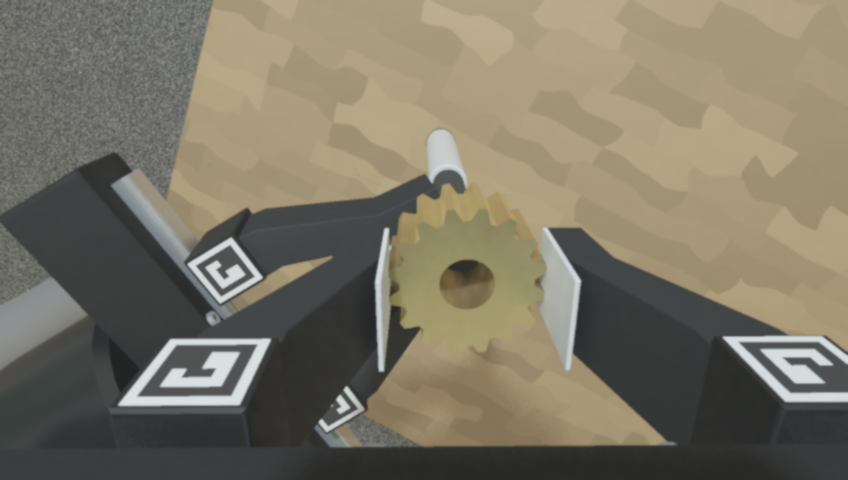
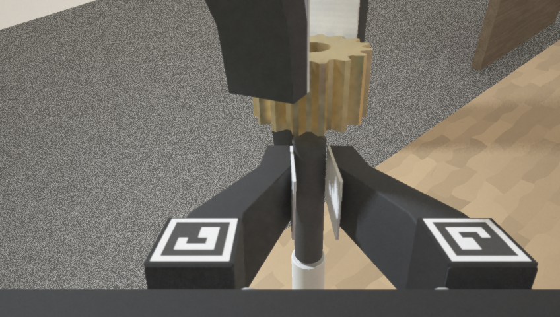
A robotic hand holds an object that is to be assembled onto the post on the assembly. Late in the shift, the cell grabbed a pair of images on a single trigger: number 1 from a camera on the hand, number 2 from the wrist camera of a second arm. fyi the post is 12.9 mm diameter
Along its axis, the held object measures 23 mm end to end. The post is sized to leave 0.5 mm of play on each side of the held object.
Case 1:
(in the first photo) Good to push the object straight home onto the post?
Yes. It's lined up and straight, so guide it straight on.
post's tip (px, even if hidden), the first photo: (458, 238)
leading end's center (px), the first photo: (460, 249)
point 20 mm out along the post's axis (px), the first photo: (462, 265)
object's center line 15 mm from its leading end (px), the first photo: (464, 271)
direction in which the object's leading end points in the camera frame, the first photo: [-0.01, -0.37, 0.93]
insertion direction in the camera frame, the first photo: [-0.01, -0.37, 0.93]
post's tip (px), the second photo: (309, 135)
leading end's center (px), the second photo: (309, 111)
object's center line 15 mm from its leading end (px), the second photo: (309, 69)
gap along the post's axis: 9.8 mm
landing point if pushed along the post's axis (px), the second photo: (309, 135)
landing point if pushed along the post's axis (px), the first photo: (458, 237)

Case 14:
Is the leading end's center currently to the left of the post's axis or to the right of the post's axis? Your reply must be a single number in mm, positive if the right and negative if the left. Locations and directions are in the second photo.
-0.1
